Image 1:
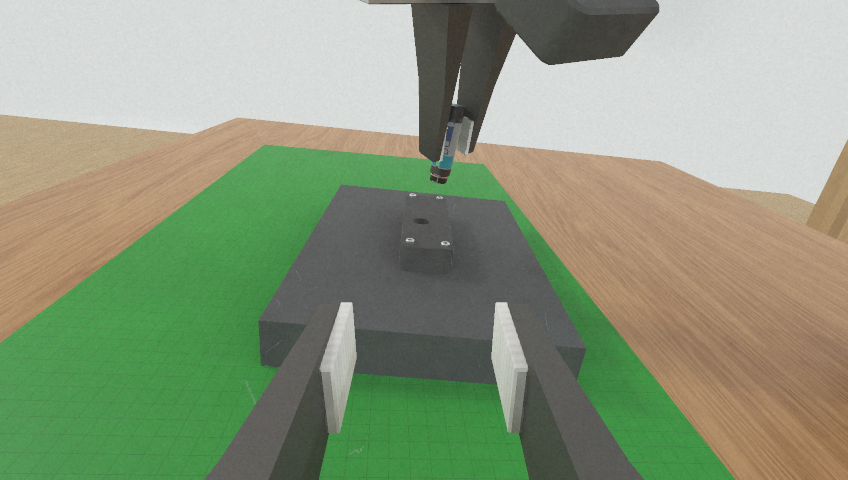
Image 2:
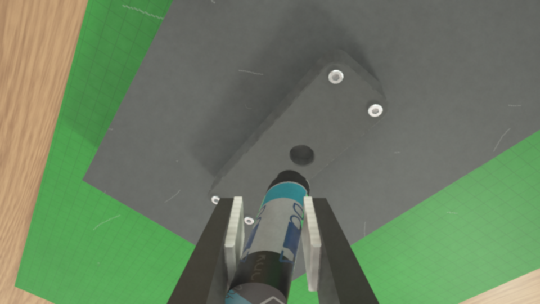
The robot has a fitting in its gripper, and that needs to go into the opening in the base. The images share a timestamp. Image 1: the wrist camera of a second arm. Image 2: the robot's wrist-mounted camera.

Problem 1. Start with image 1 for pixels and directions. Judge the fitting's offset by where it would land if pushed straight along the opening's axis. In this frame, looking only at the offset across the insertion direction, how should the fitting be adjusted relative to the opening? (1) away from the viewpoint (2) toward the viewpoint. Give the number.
1
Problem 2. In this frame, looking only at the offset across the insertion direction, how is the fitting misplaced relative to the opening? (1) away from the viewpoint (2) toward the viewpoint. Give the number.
2
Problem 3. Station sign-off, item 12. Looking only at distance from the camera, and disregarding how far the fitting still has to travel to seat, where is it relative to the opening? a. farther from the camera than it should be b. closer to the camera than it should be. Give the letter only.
b
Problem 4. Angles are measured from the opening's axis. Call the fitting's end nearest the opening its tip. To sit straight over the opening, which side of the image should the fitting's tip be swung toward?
Right
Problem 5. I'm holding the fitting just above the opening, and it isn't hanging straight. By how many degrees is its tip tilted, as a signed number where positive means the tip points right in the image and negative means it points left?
-6°
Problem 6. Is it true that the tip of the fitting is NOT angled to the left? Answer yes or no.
no
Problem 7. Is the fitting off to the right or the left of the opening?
It's off to the right.
